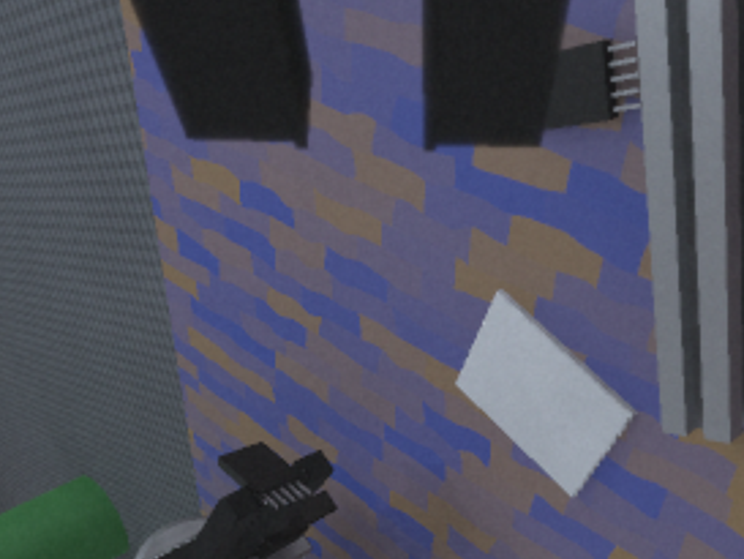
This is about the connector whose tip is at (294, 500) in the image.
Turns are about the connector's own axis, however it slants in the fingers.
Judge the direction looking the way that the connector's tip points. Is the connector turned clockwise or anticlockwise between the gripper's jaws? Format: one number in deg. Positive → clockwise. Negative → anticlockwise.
-5.2

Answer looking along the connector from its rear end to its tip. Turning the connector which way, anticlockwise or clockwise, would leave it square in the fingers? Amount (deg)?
clockwise, 5.2 degrees
